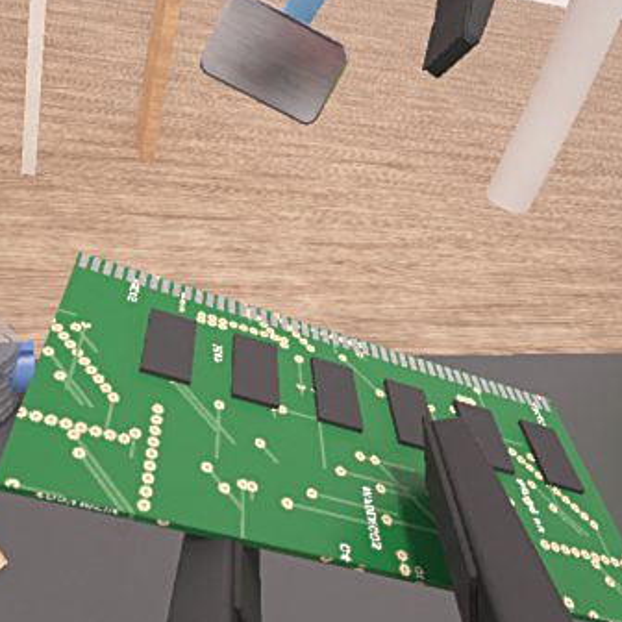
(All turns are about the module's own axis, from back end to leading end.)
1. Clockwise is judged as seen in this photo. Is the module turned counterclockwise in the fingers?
no
